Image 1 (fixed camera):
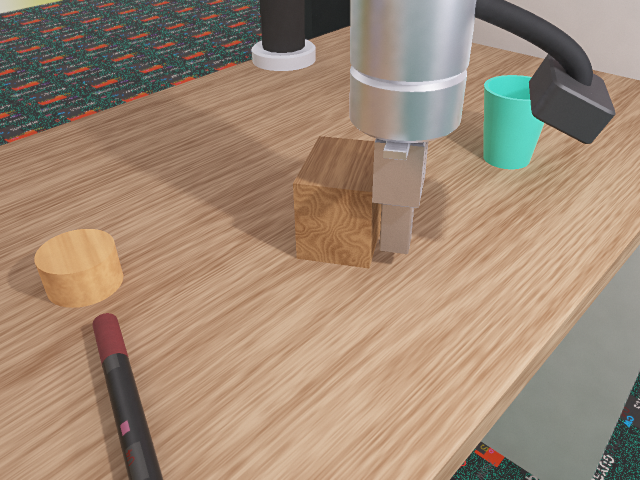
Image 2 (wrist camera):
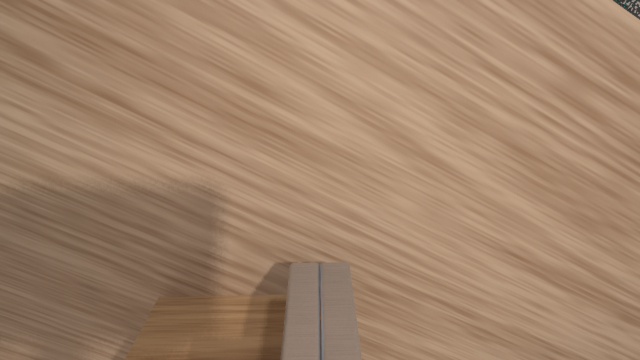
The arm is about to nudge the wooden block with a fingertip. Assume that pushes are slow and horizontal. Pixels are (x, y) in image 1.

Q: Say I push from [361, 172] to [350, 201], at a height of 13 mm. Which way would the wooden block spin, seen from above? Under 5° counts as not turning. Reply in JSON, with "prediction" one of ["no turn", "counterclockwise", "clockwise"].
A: {"prediction": "no turn"}
